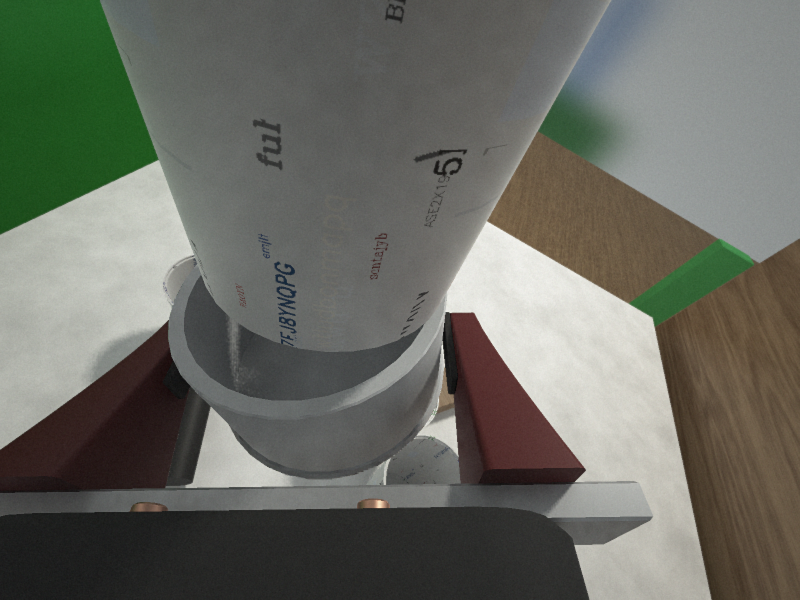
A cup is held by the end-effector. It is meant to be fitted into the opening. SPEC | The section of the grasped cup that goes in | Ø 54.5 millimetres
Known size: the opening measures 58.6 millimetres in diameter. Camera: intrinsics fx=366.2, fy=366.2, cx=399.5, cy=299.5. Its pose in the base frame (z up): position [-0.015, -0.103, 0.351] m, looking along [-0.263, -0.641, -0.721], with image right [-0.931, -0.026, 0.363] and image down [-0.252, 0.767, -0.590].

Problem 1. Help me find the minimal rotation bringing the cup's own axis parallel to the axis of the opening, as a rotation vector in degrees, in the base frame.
[-4, 13, 2]
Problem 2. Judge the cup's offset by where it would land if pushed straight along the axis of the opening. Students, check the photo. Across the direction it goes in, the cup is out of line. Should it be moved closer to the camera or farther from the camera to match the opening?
Closer
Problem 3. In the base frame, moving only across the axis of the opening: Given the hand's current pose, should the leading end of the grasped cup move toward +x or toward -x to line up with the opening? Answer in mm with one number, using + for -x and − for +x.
-5.6
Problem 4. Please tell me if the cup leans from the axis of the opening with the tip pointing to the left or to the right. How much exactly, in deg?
14 deg left
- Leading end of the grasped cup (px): [332, 254]
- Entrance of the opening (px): [311, 287]
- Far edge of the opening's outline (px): [294, 216]
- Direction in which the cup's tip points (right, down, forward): [-0.21, 0.68, 0.70]
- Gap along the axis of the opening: 7.6 mm
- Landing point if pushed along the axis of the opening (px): [337, 277]
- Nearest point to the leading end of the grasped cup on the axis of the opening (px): [304, 264]
